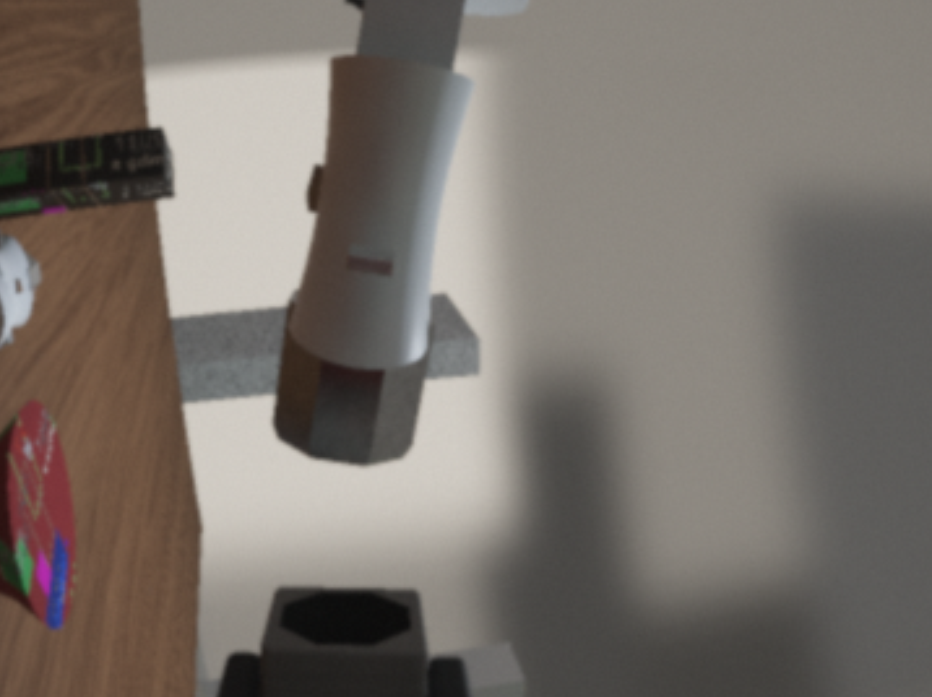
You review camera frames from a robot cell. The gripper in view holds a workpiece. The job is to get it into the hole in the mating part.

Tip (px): (341, 440)
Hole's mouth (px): (345, 616)
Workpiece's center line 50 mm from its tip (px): (406, 51)
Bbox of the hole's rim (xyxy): [279, 591, 411, 645]
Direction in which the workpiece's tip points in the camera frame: [-0.17, 0.93, 0.33]
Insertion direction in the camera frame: [-0.03, 0.98, 0.21]
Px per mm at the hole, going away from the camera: 2.9
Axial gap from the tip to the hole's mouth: 26.1 mm
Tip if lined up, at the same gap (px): (348, 436)
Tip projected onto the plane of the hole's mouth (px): (339, 622)
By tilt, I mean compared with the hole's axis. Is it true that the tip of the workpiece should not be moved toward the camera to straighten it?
No
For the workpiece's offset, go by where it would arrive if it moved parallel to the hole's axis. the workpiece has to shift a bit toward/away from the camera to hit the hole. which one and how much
away, 1.9 mm
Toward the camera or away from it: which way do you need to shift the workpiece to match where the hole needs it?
Away
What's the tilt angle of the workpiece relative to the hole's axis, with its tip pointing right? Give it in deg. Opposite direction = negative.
-7
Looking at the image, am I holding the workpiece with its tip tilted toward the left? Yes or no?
Yes
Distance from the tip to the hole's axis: 2.1 mm
